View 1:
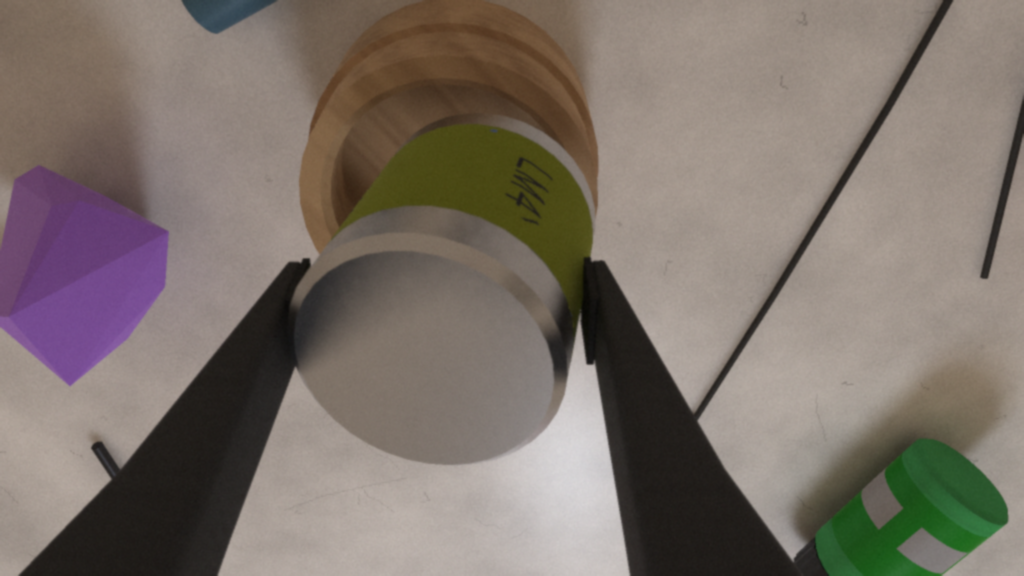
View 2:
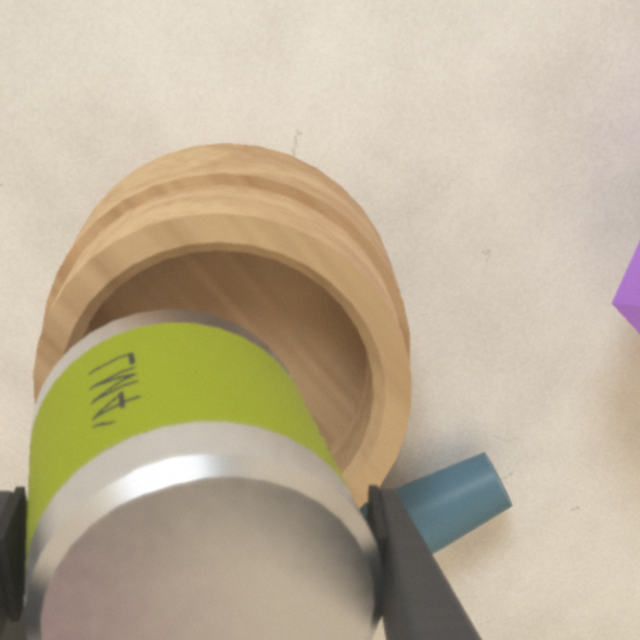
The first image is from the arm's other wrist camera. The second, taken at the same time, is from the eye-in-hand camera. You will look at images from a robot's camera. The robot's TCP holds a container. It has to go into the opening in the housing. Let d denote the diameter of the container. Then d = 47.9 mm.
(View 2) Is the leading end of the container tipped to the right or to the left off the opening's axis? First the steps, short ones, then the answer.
Leading end at (169, 435)
50 mm back along its center line: (206, 598)
If it were straight, that would be at (139, 604)
The difference has a component of 65.8 px to the right
At about 7.41 px/mm, that's 65.8 / 7.41 = 8.9 mm
Its tail end leans asin(8.9 / 50) = 10° that way, so its leading end points to the left
Answer: Left
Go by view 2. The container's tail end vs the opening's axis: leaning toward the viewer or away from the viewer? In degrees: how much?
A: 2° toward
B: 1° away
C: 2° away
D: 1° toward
A
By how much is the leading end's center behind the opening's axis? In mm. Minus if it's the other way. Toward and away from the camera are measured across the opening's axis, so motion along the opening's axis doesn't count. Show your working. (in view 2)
View 2: leading end at (169, 435), opening at (223, 402)
View 1: leading end at (488, 213), opening at (449, 204)
Let g be the gap along the axis, d the offset away from view 2's camera, and s the offset to the right in view 2
s ≈ -8.7 mm
In view 2 it looks 6.6 mm out along the axis: 0.43 g + 0.9 d + 0.05 s = 6.6
In view 1 it looks 0.9 mm out along the axis: 0.45 g - 0.9 d - 0.01 s = 0.9
Solving: g = 8.9 mm, d = 3.6 mm
Answer: 3.6
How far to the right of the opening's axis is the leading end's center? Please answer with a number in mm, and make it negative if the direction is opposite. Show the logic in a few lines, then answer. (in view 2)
Leading end at (169, 435), opening at (223, 402)
Gap along the axis ≈ 9.0 mm
Pushed straight in, it lands at (173, 413)
Its miss has a component of 47.8 px to the left
Scale that way ≈ 5.46 px/mm
Offset = 47.8 / 5.46 = 8.8 mm
Answer: -8.8
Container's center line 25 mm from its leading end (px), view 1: (463, 271)
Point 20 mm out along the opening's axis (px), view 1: (444, 246)
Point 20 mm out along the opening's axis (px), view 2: (218, 454)
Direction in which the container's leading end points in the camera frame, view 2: [-0.19, -0.52, 0.84]
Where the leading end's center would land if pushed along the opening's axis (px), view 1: (488, 195)
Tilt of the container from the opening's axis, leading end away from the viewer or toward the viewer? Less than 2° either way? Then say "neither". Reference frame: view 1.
neither
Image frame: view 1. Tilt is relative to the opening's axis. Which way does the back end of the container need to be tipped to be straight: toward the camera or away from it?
The back end needs to be tipped toward the camera.
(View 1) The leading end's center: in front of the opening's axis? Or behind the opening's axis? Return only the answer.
In front
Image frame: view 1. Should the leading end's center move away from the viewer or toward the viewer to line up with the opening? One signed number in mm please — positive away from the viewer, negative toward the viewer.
3.0
